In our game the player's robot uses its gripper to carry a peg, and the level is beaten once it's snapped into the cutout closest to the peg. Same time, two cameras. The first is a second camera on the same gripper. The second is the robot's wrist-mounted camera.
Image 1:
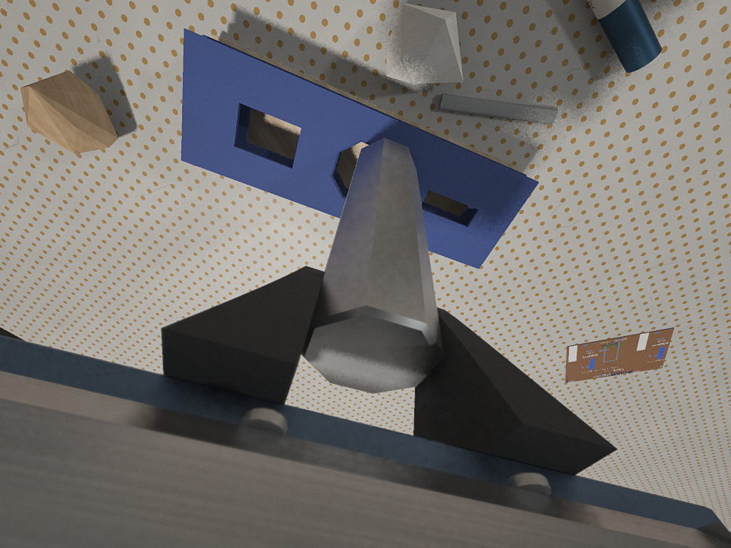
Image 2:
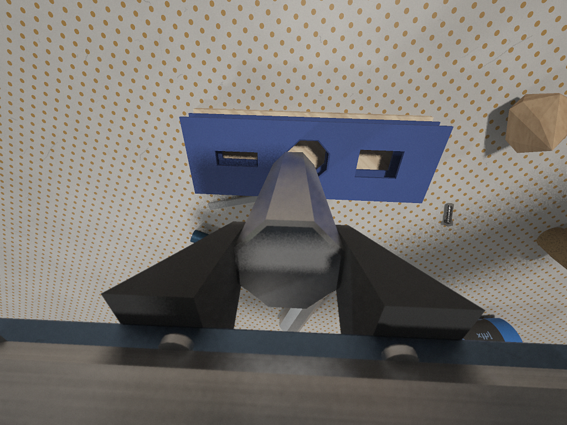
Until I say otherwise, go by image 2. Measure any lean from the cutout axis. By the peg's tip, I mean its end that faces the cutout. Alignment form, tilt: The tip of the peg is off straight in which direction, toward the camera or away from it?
The tip is off straight by 8° away from the camera.
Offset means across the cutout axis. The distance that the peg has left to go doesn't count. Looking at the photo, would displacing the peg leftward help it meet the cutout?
No
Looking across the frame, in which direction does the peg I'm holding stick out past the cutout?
To the left.
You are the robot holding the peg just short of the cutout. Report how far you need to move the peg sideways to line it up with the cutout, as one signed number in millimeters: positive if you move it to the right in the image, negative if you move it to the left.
+10.9 mm
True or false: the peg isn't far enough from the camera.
False
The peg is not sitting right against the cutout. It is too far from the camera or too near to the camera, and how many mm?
Too far from the camera, by 6.3 mm.
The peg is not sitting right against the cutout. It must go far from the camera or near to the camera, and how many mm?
Near to the camera, by 6.3 mm.
